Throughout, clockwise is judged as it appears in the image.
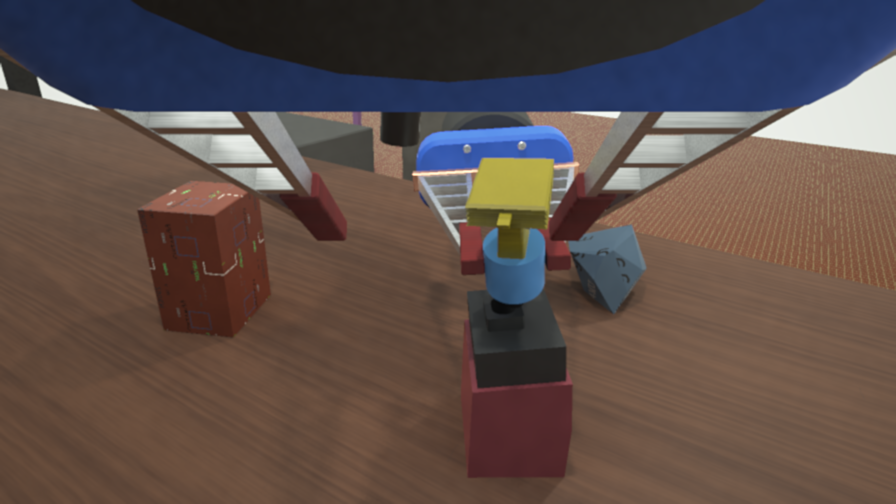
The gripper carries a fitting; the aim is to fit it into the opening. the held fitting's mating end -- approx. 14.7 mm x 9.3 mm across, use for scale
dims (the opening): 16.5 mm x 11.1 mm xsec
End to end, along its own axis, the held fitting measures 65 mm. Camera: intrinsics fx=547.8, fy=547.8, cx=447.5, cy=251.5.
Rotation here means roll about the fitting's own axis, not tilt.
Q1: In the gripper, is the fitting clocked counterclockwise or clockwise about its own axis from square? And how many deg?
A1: clockwise, 13°
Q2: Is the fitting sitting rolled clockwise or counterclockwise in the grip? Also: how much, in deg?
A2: clockwise, 13°
